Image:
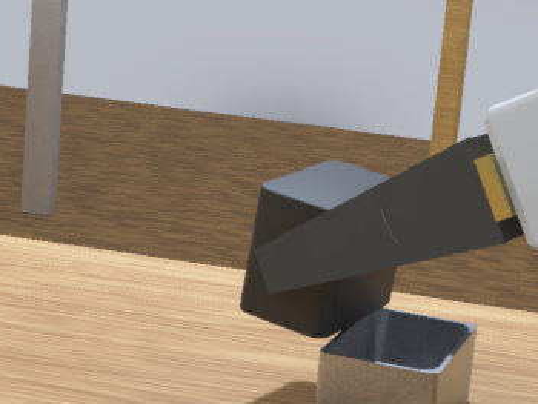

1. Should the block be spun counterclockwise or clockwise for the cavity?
Counterclockwise

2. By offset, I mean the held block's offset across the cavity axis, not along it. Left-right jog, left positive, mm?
-31.9 mm

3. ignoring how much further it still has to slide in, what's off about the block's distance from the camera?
it's too far

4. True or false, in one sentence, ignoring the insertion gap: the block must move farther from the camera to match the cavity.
False, it must not move farther from the camera.

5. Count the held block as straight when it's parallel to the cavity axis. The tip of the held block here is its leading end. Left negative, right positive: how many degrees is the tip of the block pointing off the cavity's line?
-5.0°

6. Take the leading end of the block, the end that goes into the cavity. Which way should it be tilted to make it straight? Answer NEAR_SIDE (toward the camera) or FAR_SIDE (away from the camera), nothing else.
NEAR_SIDE

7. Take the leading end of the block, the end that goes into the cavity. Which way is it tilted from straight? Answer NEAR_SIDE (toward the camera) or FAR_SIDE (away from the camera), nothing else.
FAR_SIDE
